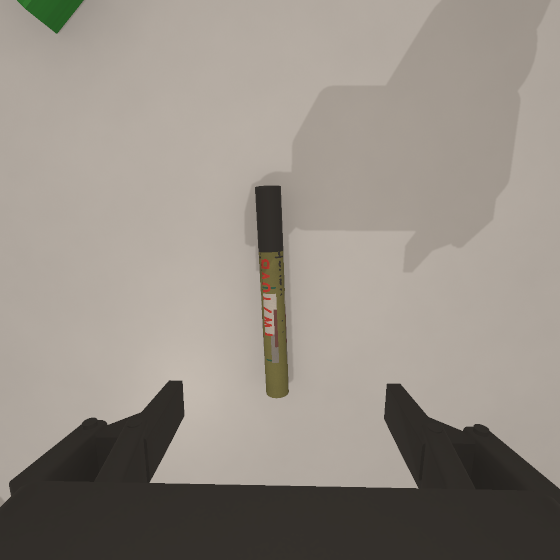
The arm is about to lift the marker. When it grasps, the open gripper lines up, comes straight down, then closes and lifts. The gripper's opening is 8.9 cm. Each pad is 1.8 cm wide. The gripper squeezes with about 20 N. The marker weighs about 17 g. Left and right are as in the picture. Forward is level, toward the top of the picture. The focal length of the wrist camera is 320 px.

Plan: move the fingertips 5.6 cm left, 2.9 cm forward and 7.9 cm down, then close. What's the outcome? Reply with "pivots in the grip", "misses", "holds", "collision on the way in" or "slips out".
collision on the way in

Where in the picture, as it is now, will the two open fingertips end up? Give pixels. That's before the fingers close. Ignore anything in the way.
(135, 292) and (268, 294)

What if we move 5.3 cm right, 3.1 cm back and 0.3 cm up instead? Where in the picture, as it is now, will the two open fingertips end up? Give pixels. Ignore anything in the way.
(302, 466) and (502, 470)

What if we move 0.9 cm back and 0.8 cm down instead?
(189, 407) and (378, 410)

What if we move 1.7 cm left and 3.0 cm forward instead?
(138, 333) and (348, 336)

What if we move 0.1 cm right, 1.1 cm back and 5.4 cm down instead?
(213, 365) and (358, 367)
